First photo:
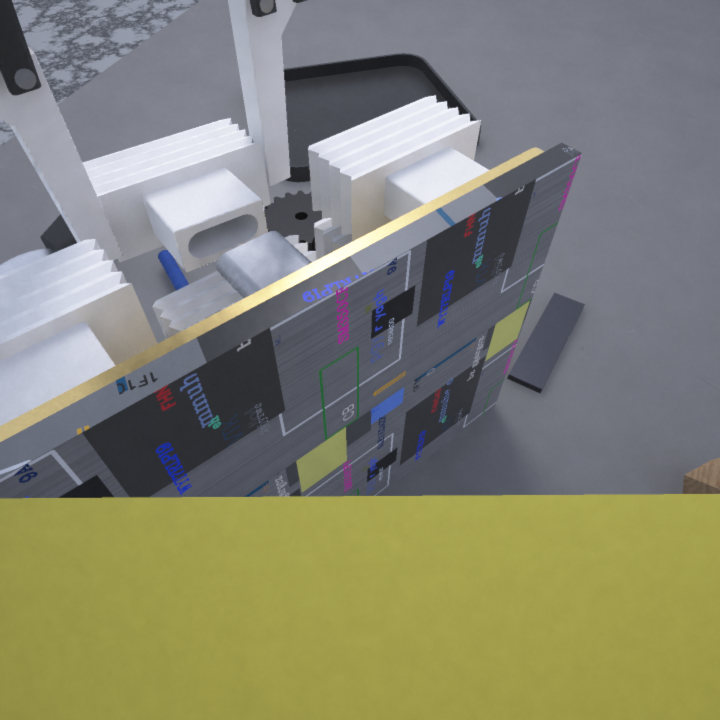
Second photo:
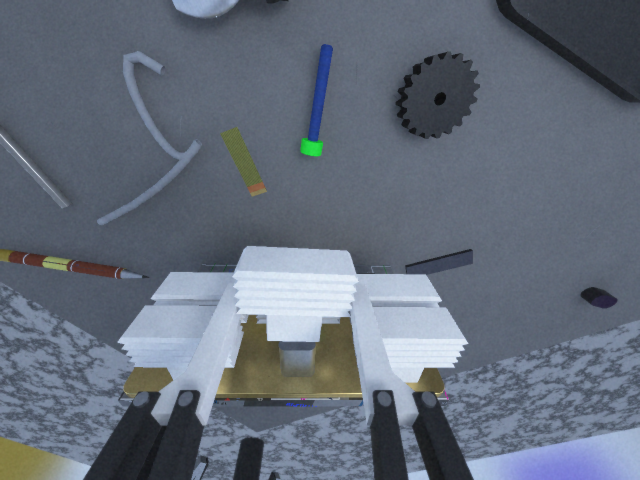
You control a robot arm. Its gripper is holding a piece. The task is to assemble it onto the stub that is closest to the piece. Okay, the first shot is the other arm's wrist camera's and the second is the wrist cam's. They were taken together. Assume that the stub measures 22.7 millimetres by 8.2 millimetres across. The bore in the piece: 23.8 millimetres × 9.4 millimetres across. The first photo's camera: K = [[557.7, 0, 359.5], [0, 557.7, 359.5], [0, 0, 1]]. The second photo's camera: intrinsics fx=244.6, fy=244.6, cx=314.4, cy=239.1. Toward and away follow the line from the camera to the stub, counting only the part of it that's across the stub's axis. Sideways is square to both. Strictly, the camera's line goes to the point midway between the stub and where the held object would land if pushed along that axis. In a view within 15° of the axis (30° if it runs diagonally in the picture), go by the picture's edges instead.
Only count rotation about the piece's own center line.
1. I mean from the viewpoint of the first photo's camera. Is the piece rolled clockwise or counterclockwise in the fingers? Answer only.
Clockwise
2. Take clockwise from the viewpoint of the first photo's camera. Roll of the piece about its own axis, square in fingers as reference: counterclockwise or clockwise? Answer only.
Clockwise
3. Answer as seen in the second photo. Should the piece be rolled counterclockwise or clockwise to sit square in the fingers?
Clockwise
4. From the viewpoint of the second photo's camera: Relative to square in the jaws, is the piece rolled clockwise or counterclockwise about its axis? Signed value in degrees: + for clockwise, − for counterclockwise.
-2.1
